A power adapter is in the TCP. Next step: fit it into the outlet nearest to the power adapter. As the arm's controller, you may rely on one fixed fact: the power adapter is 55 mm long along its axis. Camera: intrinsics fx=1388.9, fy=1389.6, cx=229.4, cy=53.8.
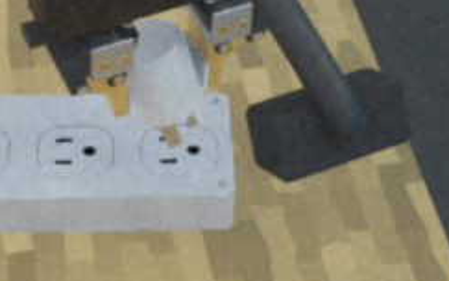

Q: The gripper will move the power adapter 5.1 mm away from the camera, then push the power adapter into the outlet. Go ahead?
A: No. Tilt the power adapter's top 15° right and 2° away from the camera, pivoting on its bottom. Turn it 22° clockwise, as seen from its top. Then make that move, and guide it straight in.
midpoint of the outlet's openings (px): [179, 149]
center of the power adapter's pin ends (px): [180, 131]
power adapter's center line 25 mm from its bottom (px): [165, 91]
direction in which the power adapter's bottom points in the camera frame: [0.22, 0.69, 0.69]
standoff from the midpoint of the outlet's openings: 17.0 mm
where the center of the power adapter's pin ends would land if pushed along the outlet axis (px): [179, 158]
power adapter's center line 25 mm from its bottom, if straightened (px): [181, 88]
